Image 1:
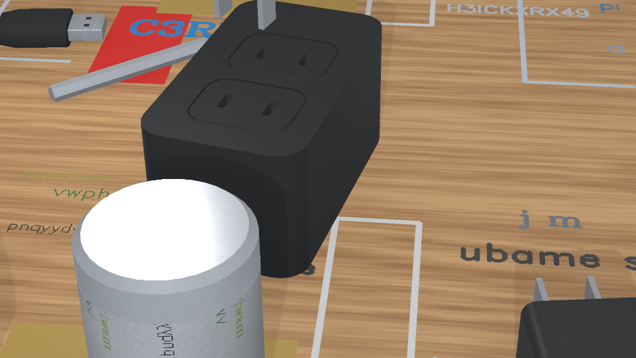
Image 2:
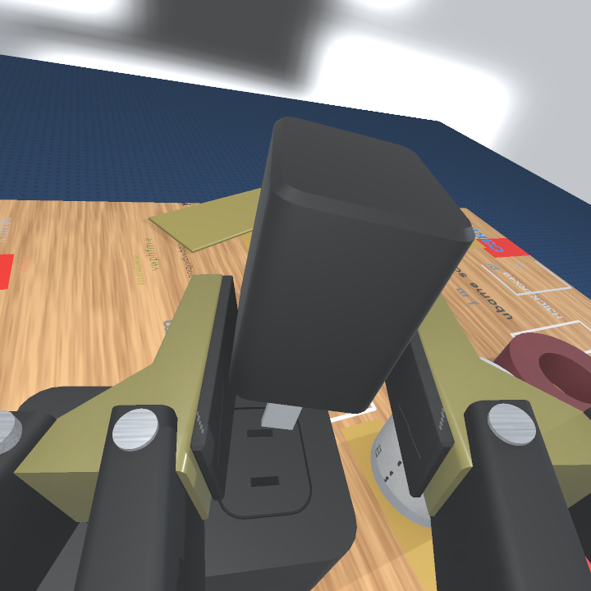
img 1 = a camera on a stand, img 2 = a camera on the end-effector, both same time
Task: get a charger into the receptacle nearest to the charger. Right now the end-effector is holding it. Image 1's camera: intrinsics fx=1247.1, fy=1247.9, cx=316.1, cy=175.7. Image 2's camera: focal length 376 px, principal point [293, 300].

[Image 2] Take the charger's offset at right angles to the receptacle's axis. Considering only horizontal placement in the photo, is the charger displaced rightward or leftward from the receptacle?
It's displaced leftward.
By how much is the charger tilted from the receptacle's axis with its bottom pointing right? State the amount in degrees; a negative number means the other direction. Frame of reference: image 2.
-1
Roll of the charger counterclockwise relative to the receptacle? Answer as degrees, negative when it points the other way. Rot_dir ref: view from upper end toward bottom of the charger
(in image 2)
-9
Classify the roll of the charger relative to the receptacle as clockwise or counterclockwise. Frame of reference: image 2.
clockwise
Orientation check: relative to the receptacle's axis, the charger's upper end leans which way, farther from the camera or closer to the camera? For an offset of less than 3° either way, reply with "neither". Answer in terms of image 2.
neither
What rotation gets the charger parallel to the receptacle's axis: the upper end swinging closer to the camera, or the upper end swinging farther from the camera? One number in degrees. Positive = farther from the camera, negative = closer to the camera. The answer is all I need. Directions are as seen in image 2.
-1
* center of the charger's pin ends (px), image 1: [245, 19]
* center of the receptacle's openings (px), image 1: [247, 104]
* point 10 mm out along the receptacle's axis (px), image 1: [245, 71]
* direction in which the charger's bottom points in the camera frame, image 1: [0.01, 0.81, 0.59]
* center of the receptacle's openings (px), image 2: [262, 456]
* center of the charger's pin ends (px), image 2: [276, 399]
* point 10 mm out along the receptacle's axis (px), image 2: [269, 435]
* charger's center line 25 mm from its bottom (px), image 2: [307, 314]
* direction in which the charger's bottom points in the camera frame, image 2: [-0.24, 0.75, 0.62]
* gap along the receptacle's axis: 24.7 mm
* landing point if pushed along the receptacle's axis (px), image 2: [258, 455]
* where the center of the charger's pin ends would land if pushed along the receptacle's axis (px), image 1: [249, 102]
